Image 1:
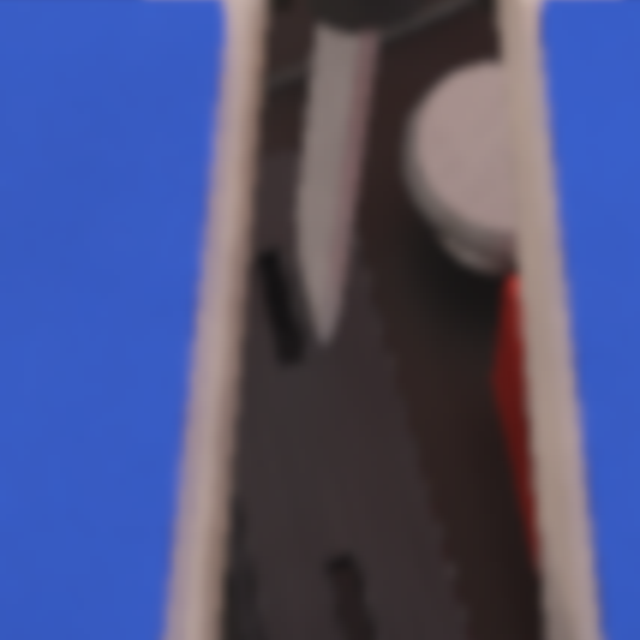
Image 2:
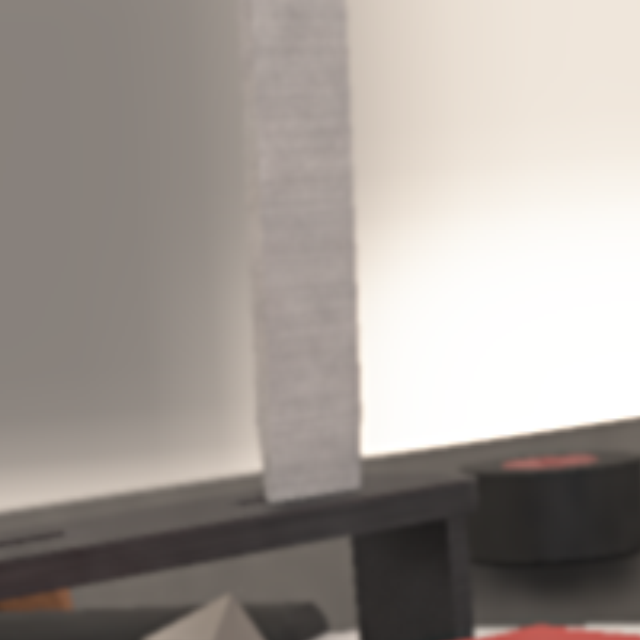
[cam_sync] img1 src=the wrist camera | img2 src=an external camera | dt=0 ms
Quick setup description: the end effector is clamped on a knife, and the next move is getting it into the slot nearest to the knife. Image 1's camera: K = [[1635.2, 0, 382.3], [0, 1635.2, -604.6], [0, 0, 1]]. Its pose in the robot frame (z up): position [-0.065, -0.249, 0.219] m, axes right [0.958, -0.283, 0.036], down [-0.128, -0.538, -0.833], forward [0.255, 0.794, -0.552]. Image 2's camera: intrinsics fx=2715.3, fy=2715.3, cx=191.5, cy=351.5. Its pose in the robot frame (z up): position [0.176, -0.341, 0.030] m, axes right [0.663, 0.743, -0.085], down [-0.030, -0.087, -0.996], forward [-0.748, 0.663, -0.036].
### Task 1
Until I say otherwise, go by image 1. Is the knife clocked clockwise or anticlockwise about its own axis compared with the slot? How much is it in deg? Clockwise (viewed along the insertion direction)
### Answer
1° clockwise
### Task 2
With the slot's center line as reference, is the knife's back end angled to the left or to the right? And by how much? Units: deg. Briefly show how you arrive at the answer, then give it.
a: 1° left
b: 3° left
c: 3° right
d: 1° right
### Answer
Tip at (313, 294)
50 mm back along its center line: (343, 56)
If it were straight, that would be at (318, 62)
The difference has a component of 24.8 px to the right
At about 8.75 px/mm, that's 24.8 / 8.75 = 2.8 mm
Its back end leans asin(2.8 / 50) = 3° that way, so its tip points to the left
So: c
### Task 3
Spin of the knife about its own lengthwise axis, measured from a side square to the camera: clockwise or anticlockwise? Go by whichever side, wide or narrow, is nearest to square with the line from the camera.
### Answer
Anticlockwise
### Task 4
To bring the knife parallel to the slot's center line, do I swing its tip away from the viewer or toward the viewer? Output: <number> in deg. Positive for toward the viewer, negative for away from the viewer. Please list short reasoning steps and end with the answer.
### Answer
If it were straight, the knife would be seen about 28° from end-on
It's seen about 29° from end-on
Its back end leans 29 - 28 = 1° away from the viewer, so its tip points toward the viewer
So: -1
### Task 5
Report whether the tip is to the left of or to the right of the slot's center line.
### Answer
Right
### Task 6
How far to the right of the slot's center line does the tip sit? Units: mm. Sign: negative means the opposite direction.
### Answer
4.3
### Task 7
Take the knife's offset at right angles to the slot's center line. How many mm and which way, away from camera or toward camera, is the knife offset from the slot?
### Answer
1.1 mm away from the camera.
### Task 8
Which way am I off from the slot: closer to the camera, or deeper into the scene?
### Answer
Deeper into the scene.
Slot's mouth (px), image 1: (280, 304)
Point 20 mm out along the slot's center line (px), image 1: (280, 218)
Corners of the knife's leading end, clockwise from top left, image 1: (298, 249), (305, 247), (328, 341), (320, 343)
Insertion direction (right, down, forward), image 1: [-0.04, 0.83, 0.55]
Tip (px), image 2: (313, 494)
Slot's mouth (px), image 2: (285, 495)
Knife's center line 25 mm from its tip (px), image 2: (303, 261)
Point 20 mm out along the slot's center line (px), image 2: (270, 312)
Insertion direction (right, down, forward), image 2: [0.08, 1.00, 0.04]
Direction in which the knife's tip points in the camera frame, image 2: [0.05, 1.00, 0.08]
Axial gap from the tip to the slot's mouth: 0.2 mm
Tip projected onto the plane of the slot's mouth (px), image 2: (313, 496)
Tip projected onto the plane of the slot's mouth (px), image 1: (313, 295)
